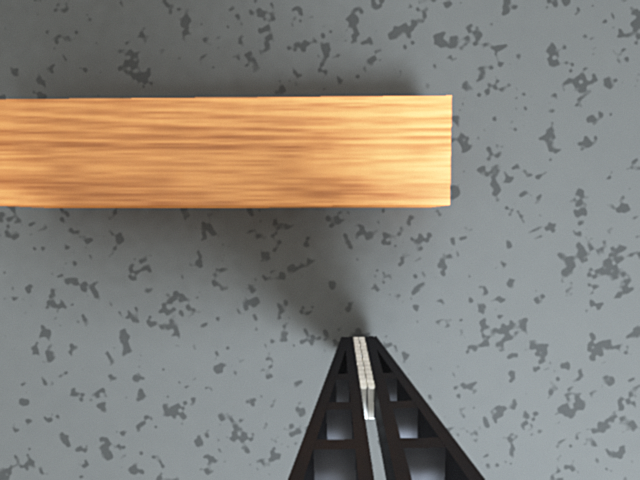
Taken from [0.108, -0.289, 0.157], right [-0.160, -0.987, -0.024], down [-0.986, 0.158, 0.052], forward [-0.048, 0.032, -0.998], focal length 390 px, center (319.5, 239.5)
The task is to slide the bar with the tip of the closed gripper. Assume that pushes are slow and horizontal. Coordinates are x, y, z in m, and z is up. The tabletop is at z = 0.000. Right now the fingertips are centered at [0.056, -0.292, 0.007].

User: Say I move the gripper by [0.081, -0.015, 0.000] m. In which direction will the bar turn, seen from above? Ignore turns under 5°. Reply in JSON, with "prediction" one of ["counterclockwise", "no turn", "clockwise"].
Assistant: {"prediction": "counterclockwise"}
